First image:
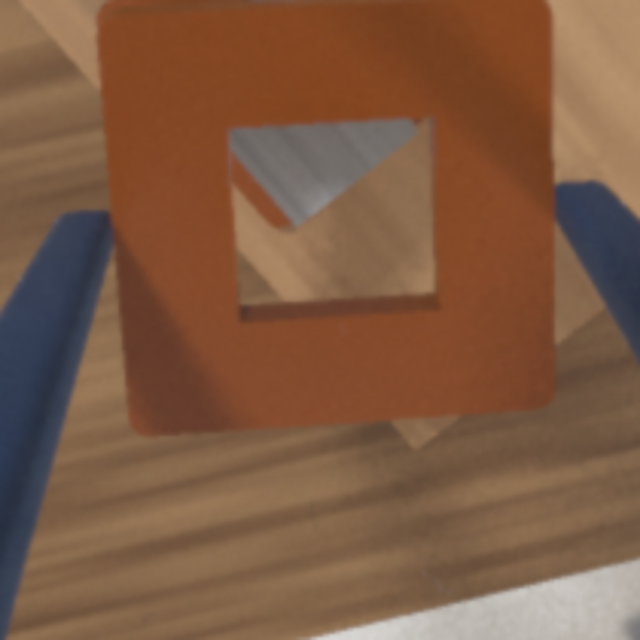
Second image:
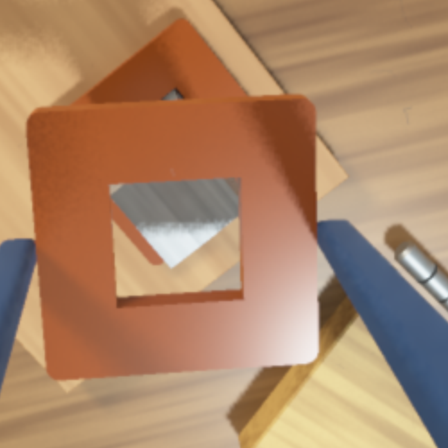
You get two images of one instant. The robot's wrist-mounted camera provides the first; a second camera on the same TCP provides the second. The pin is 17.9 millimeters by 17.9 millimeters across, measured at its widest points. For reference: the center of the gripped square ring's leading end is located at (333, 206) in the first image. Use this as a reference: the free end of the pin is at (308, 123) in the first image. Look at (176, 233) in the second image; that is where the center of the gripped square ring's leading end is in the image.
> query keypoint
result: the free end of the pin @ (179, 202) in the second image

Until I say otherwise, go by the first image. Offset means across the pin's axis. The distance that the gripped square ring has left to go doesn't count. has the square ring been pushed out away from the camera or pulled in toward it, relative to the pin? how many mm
pushed out away from the camera, 2 mm
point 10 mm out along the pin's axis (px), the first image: (312, 148)
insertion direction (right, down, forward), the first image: [-0.07, -0.23, 0.97]
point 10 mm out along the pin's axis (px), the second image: (182, 219)
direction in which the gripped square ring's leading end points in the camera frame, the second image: [-0.07, -0.23, 0.97]
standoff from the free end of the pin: 23 mm
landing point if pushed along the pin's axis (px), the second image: (170, 192)
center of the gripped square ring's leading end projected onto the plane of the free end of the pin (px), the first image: (322, 139)

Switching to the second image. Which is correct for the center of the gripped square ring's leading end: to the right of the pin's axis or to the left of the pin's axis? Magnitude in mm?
left, 1 mm
